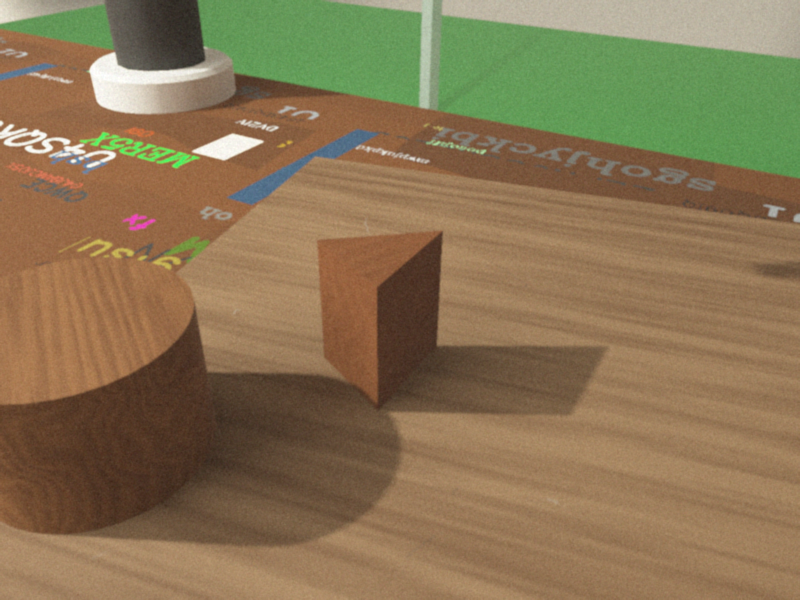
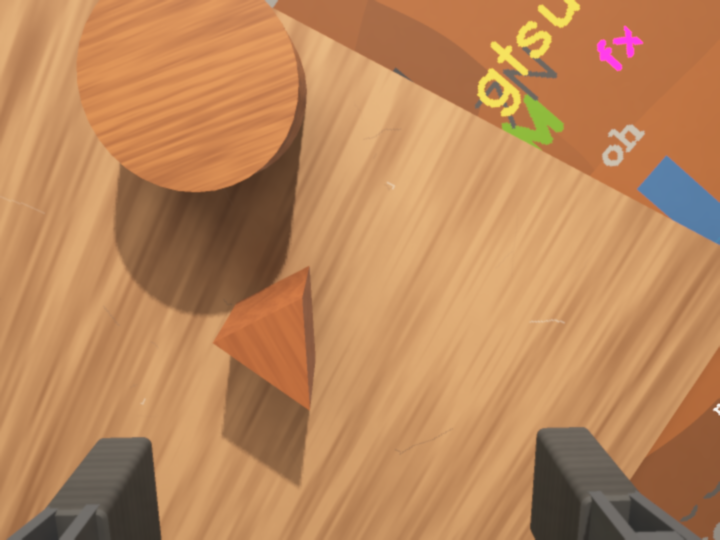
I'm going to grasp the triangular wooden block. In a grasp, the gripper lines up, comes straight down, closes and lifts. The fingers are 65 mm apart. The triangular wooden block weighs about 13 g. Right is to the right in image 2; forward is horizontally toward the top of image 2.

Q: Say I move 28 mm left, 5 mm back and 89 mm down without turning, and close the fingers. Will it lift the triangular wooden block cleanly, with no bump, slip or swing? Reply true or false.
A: true

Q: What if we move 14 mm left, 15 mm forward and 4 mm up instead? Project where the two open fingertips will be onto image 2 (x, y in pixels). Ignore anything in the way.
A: (51, 425) and (460, 416)

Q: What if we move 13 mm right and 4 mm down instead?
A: (238, 474) and (596, 465)

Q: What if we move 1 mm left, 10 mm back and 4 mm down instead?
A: (163, 522) and (516, 513)
